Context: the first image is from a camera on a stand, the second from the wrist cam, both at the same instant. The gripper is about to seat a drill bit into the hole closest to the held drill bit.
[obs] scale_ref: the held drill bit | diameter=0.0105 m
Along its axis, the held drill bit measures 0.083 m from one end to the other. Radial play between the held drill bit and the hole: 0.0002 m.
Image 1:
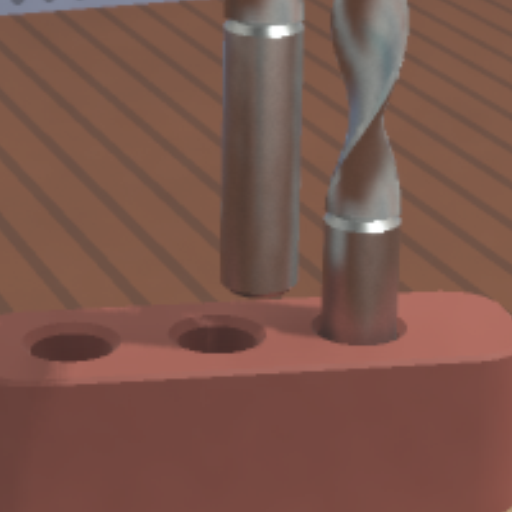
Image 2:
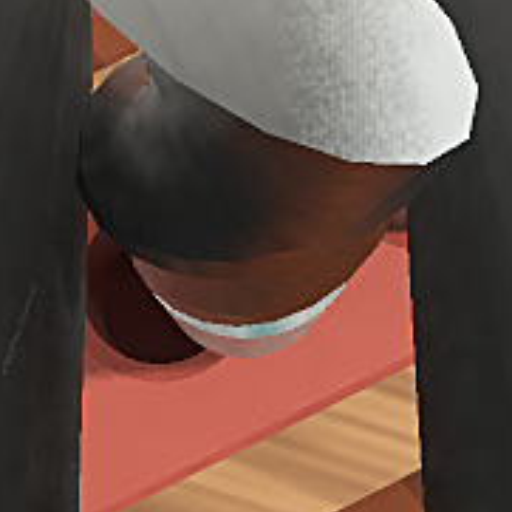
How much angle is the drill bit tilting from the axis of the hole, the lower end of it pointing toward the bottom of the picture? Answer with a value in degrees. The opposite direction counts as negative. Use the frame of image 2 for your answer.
-1
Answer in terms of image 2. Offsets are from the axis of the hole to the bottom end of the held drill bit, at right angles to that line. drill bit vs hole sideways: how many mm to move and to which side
5.7 mm, left
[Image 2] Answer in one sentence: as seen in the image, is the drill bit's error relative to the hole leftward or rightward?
Its error is rightward.
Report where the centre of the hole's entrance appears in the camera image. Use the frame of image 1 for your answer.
(217, 333)
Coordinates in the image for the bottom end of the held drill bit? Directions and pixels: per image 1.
(258, 286)
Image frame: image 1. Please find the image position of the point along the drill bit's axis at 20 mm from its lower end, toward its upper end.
(261, 144)
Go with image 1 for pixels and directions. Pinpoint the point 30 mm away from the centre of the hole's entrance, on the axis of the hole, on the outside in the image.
(221, 121)
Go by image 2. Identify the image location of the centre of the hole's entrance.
(159, 280)
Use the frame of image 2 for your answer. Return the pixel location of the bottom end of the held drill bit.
(245, 273)
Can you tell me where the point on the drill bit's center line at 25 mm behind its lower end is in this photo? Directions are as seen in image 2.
(245, 238)
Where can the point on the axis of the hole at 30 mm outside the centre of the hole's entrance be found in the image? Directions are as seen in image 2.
(133, 236)
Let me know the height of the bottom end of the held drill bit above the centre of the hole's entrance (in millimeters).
7.6
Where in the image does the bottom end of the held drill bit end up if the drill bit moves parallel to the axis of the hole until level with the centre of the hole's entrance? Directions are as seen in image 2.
(245, 282)
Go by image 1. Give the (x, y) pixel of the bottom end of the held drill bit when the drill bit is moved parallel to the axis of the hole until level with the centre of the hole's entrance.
(257, 339)
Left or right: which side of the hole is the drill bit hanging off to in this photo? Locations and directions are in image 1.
right
